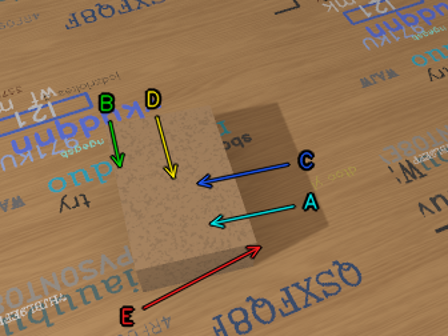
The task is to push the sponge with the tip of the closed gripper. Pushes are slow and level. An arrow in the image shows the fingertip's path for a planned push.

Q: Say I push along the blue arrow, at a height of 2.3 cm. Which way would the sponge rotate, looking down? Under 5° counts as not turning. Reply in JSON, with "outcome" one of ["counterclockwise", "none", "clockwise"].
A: {"outcome": "none"}
